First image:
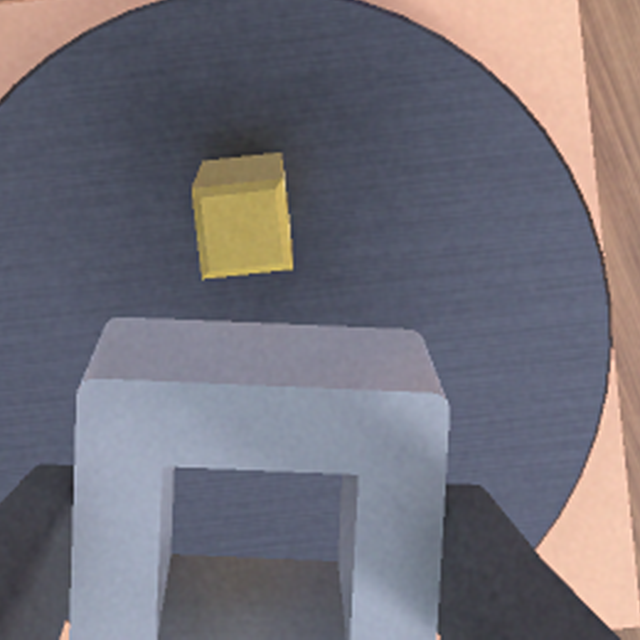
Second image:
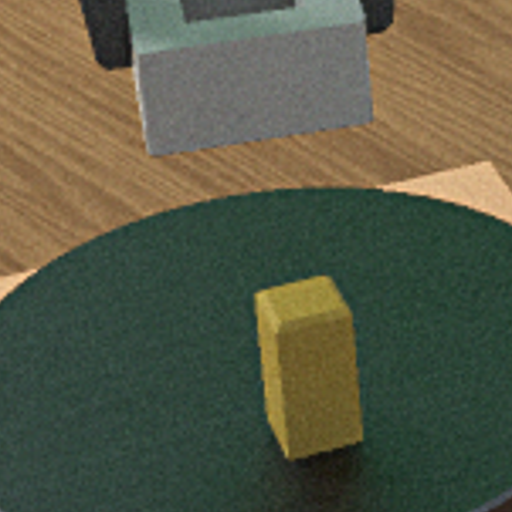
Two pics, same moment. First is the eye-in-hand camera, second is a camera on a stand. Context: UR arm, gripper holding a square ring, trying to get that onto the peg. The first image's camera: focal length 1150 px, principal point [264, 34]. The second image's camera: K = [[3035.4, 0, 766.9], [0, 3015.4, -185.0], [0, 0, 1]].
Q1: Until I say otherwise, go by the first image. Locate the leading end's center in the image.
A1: [257, 477]

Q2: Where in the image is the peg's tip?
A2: [242, 230]

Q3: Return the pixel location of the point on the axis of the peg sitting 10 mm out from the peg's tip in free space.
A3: [239, 246]

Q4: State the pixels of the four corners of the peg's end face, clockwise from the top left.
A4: [200, 197], [275, 189], [283, 263], [209, 271]

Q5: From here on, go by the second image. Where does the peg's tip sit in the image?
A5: [302, 298]

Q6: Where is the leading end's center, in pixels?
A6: [250, 90]

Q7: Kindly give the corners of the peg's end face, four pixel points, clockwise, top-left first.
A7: [263, 290], [324, 275], [342, 307], [280, 322]

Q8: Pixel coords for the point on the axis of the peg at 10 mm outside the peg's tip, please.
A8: [297, 247]

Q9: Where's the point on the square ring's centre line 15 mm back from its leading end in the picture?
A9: [241, 10]

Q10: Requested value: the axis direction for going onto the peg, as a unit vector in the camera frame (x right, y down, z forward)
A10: [0.01, 0.91, 0.42]

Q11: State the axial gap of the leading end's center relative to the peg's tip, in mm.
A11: 27.8 mm

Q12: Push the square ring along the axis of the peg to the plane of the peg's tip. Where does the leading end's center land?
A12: [264, 230]

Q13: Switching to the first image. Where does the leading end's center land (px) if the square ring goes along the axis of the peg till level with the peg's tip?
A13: [260, 392]

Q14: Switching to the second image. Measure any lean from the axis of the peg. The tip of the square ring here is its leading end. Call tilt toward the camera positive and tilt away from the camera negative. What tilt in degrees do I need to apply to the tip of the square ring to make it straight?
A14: -2°

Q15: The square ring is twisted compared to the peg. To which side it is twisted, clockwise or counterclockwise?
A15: Clockwise

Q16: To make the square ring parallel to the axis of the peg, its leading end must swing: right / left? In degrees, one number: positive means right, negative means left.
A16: -1

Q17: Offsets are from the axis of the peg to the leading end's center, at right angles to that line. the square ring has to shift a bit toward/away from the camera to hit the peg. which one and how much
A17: toward, 22.4 mm
